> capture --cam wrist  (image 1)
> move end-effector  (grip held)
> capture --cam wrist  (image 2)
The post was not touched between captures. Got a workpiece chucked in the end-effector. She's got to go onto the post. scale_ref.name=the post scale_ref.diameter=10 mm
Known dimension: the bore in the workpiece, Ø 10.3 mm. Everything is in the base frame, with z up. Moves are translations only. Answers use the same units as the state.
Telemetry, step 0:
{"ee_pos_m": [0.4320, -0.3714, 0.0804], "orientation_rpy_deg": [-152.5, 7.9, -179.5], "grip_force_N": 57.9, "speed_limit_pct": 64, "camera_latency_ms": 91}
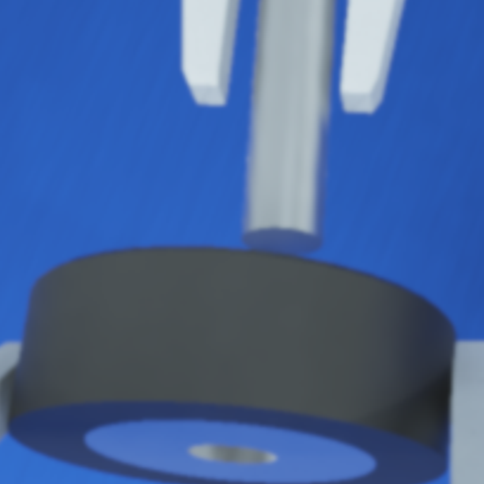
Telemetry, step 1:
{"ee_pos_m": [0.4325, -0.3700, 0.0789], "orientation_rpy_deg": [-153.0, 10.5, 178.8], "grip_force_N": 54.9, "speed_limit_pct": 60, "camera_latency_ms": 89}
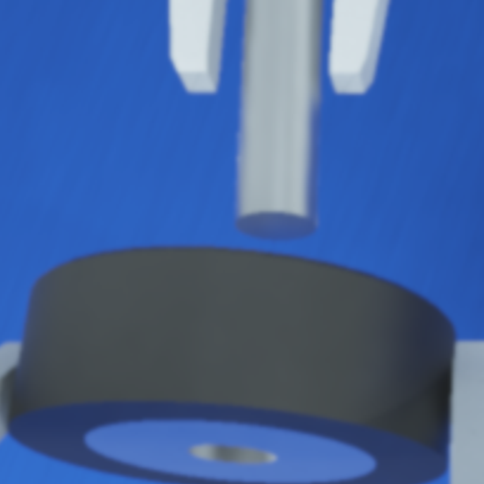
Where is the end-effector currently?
[0.4325, -0.3700, 0.0789]
